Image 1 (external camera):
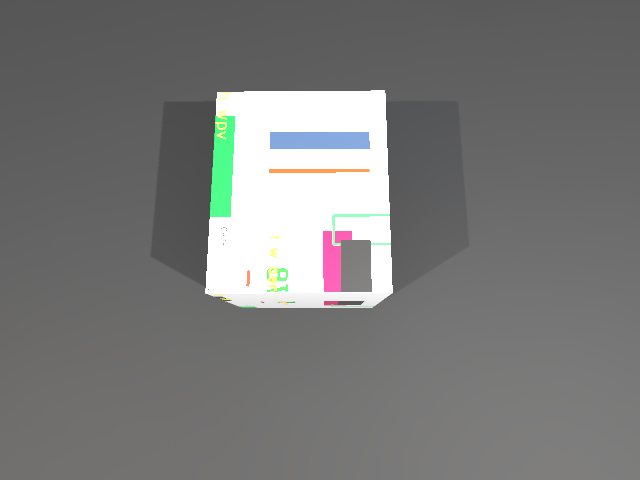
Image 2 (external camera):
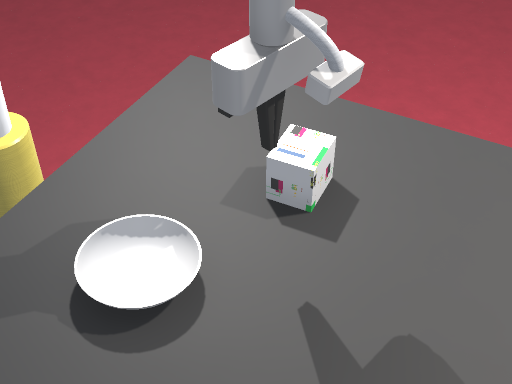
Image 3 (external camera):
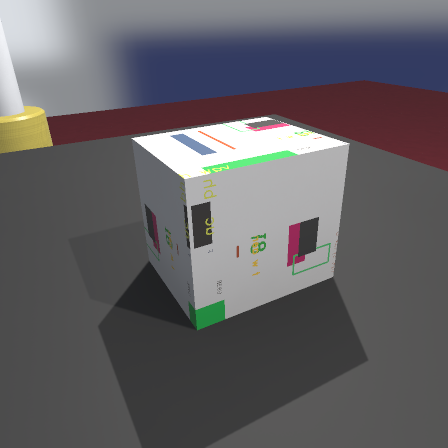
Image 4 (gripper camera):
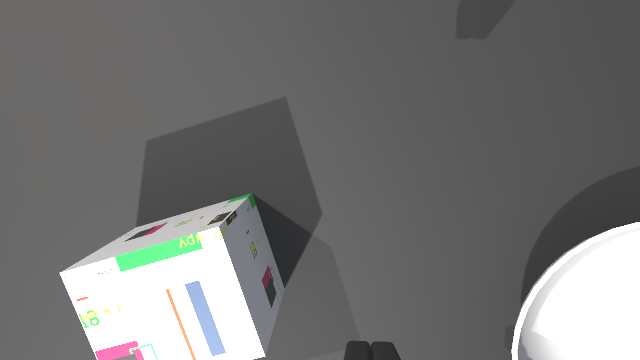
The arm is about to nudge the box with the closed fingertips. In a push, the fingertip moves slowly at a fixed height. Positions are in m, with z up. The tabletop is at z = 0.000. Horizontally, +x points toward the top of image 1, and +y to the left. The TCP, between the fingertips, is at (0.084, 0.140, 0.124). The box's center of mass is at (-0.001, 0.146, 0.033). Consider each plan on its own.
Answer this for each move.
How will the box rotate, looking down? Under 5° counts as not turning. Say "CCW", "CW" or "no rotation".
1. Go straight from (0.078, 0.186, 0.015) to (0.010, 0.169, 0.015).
CCW
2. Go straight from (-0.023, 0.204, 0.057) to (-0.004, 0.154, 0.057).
no rotation
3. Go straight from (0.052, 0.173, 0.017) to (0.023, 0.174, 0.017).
CCW
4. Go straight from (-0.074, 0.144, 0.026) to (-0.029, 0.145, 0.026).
no rotation
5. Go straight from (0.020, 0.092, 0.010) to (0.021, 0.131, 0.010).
CCW
